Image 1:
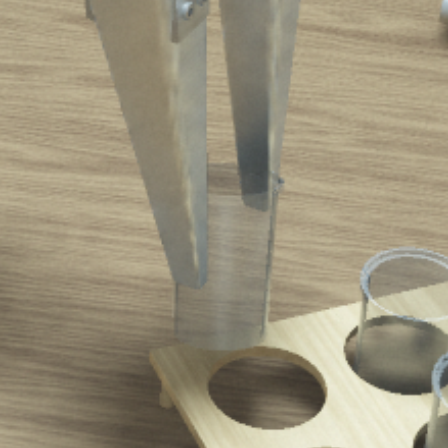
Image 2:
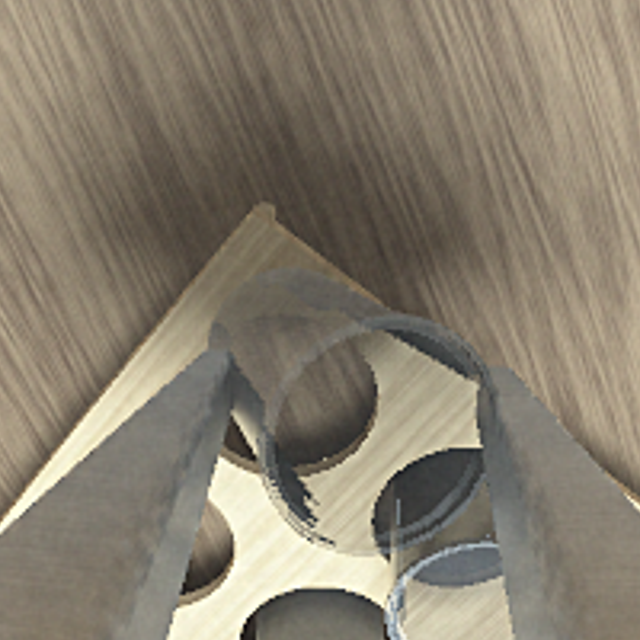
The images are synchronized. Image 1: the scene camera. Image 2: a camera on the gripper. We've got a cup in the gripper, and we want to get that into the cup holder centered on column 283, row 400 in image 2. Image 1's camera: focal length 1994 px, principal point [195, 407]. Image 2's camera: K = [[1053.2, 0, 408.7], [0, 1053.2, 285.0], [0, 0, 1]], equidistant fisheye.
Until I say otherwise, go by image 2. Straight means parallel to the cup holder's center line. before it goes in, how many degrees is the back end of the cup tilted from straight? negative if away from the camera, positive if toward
+13°
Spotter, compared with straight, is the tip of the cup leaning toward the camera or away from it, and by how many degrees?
Away from the camera, 13°
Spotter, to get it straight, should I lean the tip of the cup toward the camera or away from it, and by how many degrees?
Toward the camera, 13°
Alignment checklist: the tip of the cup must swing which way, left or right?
right
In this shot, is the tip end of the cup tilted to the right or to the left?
It's tilted to the left.
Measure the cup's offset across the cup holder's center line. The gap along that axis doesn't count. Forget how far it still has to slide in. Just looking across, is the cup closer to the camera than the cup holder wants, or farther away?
closer
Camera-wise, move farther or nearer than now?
Farther
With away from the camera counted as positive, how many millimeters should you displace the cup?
19.6 mm
